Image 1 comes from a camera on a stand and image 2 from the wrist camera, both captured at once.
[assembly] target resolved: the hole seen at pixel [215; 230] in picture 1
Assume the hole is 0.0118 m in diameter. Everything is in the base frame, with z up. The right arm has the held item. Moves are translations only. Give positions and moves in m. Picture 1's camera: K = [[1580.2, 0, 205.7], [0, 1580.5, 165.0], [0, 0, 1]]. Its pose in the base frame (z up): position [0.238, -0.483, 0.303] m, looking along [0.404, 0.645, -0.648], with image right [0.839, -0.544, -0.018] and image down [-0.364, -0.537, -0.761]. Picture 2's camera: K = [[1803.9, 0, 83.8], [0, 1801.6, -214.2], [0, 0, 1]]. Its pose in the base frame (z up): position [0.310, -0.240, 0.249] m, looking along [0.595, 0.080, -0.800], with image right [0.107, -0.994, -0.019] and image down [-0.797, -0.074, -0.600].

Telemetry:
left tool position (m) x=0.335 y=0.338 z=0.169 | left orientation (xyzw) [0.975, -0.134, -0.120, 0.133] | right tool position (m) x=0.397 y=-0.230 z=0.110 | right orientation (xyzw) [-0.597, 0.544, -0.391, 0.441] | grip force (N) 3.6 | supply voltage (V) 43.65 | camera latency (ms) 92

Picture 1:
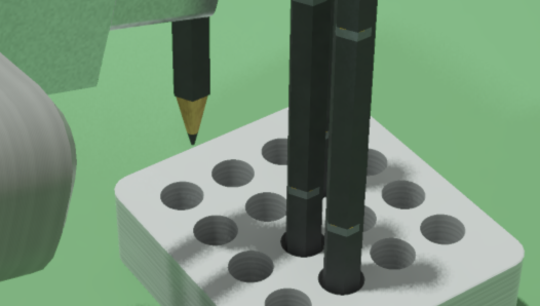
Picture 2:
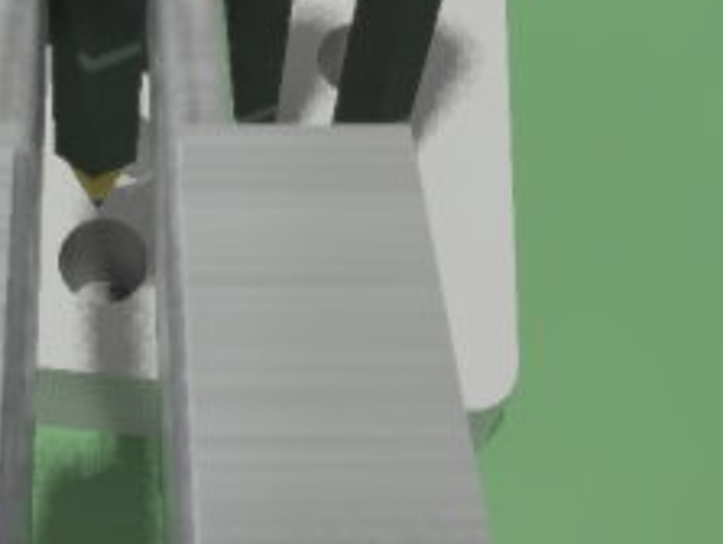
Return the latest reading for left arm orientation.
[0.975, -0.134, -0.120, 0.133]

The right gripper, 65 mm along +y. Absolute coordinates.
x=0.397 y=-0.165 z=0.110

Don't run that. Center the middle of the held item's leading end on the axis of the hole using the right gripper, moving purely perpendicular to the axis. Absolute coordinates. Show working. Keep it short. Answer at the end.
Now at x=0.397 y=-0.230 z=0.110
Move by x=0.006 y=0.000 z=0.000
x: 0.397 + 0.006 = 0.403
y: -0.230 + 0.000 = -0.230
z: 0.110 + 0.000 = 0.110
Answer: x=0.403 y=-0.230 z=0.110
